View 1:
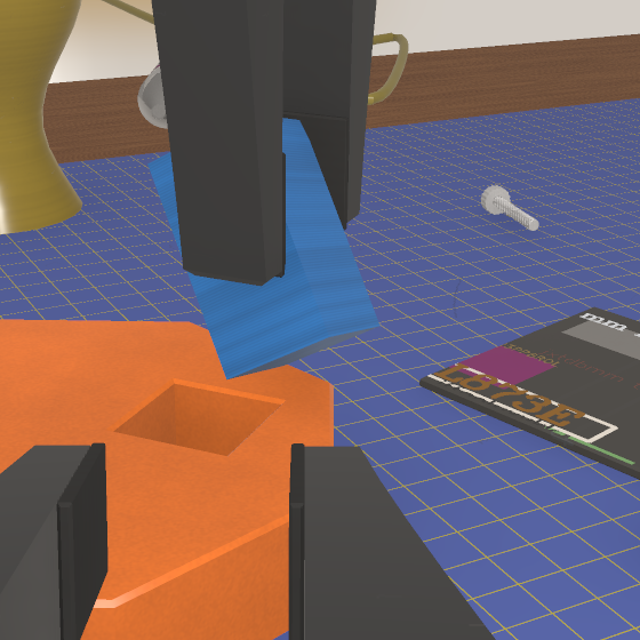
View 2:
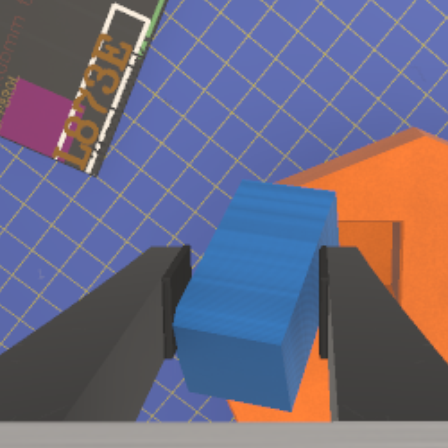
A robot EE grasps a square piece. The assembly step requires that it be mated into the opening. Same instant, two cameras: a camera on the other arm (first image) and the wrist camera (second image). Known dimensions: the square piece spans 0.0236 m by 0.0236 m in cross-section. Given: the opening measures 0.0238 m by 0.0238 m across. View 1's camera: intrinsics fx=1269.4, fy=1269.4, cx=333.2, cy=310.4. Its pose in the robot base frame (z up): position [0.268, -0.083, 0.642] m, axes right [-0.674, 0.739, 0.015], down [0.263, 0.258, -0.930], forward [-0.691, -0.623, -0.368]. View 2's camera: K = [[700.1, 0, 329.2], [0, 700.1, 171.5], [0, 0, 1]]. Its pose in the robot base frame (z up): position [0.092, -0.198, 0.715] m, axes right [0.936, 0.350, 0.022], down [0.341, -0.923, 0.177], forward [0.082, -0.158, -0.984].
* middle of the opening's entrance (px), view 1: [198, 414]
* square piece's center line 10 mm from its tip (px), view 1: [287, 304]
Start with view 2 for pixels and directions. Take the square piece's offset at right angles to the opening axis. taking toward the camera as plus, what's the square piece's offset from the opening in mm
+15.9 mm
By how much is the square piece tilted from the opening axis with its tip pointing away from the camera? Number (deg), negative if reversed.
-30
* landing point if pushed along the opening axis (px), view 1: [304, 394]
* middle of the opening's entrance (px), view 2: [355, 266]
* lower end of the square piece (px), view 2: [292, 220]
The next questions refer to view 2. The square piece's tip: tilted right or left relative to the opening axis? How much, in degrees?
17° right
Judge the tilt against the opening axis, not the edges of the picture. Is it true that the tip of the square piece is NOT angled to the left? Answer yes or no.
yes
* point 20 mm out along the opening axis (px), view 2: [360, 291]
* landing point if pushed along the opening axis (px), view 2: [293, 212]
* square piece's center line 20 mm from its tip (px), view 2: [268, 279]
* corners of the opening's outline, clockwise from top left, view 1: [111, 428], [174, 380], [281, 401], [226, 453]
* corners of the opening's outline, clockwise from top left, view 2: [311, 222], [401, 223], [398, 308], [311, 308]
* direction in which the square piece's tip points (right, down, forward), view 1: [0.35, 0.93, -0.09]
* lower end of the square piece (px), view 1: [305, 352]
